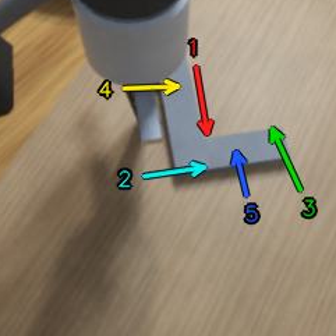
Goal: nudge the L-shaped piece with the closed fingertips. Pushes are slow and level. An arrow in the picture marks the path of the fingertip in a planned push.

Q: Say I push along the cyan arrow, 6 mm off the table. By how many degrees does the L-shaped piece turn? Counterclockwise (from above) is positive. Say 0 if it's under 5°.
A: 19
